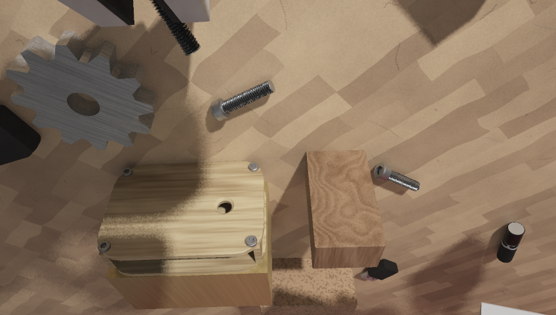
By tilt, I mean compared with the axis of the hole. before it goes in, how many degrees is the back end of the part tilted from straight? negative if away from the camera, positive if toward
-20°

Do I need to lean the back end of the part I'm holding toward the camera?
Yes.

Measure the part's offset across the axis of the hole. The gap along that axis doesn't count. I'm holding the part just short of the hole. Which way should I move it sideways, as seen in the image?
Left.

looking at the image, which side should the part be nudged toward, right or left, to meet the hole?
left

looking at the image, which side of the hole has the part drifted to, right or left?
right

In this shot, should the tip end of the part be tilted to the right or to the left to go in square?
It should be tilted to the left.
